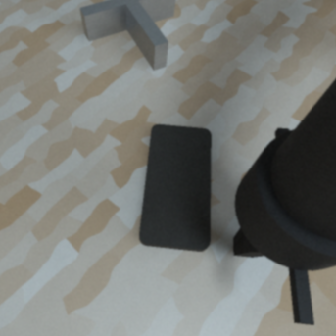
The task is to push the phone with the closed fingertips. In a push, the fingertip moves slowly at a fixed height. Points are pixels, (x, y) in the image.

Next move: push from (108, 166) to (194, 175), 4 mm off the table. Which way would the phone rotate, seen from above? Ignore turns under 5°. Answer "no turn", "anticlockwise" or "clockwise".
clockwise
